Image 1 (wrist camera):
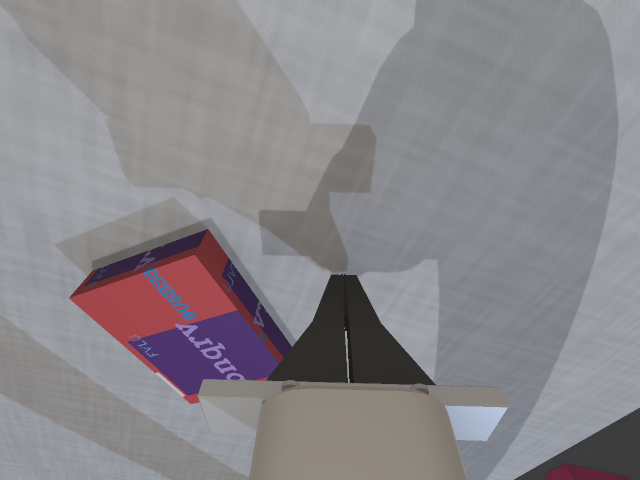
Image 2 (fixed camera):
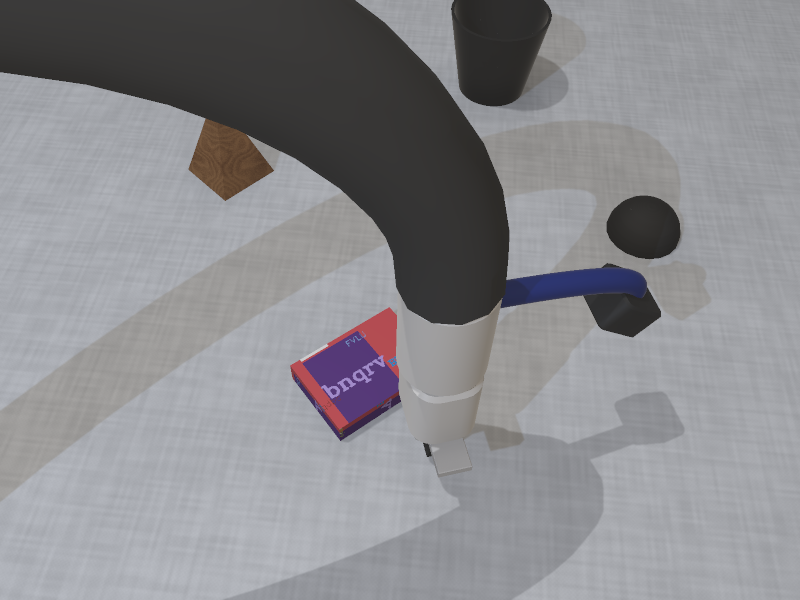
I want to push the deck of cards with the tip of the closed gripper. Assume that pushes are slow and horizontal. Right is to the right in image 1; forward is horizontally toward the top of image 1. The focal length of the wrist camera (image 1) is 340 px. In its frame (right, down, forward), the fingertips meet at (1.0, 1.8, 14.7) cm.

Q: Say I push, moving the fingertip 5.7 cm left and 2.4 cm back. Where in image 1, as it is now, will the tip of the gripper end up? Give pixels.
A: (222, 316)

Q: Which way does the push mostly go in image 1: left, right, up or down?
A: left

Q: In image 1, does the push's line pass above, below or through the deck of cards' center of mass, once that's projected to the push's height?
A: Through it

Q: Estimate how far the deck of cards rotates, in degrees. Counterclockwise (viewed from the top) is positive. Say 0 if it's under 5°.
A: 0

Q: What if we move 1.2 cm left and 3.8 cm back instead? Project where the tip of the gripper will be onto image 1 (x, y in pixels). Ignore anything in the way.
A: (315, 337)

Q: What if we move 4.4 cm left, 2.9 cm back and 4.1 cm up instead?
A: (230, 407)
